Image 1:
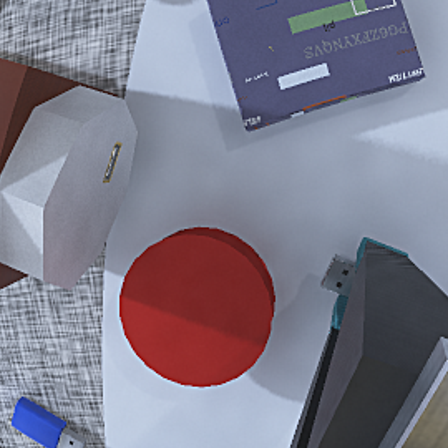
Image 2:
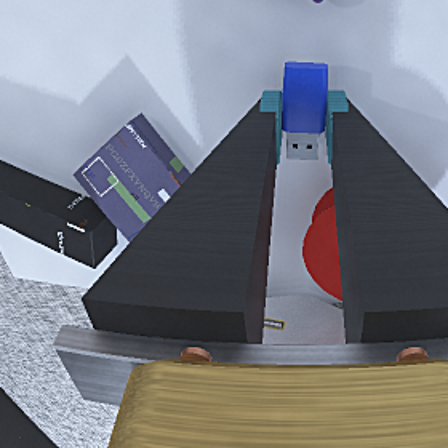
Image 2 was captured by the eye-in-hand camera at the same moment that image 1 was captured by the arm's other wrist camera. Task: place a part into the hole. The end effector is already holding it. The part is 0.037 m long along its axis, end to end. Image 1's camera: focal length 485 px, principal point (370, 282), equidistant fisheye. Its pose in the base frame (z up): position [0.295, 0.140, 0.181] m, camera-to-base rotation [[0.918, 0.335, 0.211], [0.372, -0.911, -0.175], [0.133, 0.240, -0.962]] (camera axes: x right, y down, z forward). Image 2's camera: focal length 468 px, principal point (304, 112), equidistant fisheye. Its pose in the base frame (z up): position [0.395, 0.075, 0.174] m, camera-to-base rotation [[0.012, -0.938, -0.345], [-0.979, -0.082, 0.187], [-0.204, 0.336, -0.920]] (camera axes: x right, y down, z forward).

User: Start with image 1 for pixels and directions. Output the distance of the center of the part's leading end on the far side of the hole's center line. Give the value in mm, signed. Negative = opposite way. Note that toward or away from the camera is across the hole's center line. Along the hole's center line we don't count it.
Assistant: 13
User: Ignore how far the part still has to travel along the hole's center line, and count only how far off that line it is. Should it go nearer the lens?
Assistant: Yes
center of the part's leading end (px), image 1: (327, 270)
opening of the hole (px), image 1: (112, 162)
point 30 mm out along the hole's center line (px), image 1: (192, 191)
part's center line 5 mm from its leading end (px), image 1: (340, 275)
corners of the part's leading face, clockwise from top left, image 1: (334, 253), (334, 258), (320, 286), (321, 281)
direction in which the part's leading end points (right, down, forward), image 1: [-0.90, -0.37, -0.22]
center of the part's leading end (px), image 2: (301, 157)
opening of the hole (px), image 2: (270, 323)
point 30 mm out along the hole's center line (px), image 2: (268, 275)
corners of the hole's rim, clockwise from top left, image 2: (259, 317), (284, 322), (282, 329), (256, 324)
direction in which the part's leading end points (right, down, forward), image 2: [-0.05, 0.93, 0.35]
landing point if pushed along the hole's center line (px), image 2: (299, 310)
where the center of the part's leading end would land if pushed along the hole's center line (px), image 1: (115, 192)
